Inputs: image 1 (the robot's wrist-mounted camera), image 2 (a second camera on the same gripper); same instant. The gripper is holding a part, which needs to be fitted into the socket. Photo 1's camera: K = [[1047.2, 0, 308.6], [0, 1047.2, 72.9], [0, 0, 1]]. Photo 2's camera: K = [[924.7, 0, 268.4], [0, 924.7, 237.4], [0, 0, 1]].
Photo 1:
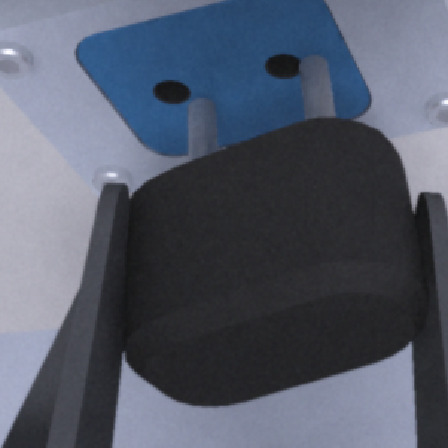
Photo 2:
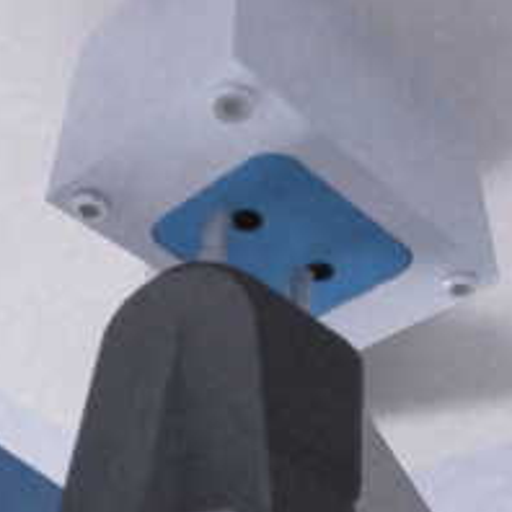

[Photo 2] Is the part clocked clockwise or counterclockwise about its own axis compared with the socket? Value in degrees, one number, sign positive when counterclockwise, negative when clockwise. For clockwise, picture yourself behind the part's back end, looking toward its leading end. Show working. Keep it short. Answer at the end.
Across its leading end, its midline runs from (211, 210) to (309, 280)
Matched to the socket, that would run from (214, 207) to (305, 282)
So it's rolled about 4° counterclockwise
Answer: 4

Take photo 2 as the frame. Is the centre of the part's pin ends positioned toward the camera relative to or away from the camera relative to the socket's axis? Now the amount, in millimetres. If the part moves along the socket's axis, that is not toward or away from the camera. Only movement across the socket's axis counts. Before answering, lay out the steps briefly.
Photo 2: leading end at (261, 246), socket at (284, 247)
Photo 1: leading end at (256, 84), socket at (227, 79)
Let g be the gap along the axis, d the offset away from photo 2's camera, and s the offset to the right in photo 2
s ≈ -3.9 mm
In photo 2 it looks -0.2 mm out along the axis: 0.76 g + 0.64 d + 0.01 s = -0.2
In photo 1 it looks 4.5 mm across the axis (right is positive): -0.96 d - 0.29 s = 4.5
Solving: g = 2.7 mm, d = -3.5 mm
Answer: Toward, 3.5 mm

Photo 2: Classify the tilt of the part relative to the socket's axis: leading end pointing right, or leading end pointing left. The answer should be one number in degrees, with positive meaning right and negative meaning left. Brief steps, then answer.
Leading end at (261, 246)
10 mm back along its center line: (256, 289)
If it were straight, that would be at (261, 292)
The difference has a component of 4.7 px left
At about 6.04 px/mm, that's 4.7 / 6.04 = 0.8 mm
Its back end leans asin(0.8 / 10) = 5° that way, so its leading end points right
Answer: 5

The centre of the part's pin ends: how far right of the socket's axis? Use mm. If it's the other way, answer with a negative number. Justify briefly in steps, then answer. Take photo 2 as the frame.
Leading end at (261, 246), socket at (284, 247)
Gap along the axis ≈ 2.8 mm
Pushed straight in, it lands at (262, 234)
Its miss has a component of 22.1 px left
Scale that way ≈ 5.67 px/mm
Offset = 22.1 / 5.67 = 3.9 mm
Answer: -3.9

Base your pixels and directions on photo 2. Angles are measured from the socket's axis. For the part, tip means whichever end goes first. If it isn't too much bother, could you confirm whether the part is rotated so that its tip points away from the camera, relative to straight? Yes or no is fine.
Yes

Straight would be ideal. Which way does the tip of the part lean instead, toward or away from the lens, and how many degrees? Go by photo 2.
Away from the lens, 4°

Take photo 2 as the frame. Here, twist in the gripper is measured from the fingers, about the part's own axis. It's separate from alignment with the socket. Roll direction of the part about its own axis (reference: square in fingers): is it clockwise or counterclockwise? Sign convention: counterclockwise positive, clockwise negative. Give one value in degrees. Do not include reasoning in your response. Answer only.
27
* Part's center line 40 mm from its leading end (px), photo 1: (276, 315)
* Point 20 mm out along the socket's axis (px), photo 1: (219, 185)
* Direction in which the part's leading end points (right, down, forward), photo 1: [-0.10, -0.72, 0.68]
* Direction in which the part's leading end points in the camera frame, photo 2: [0.08, -0.70, 0.71]
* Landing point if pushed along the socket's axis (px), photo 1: (257, 70)
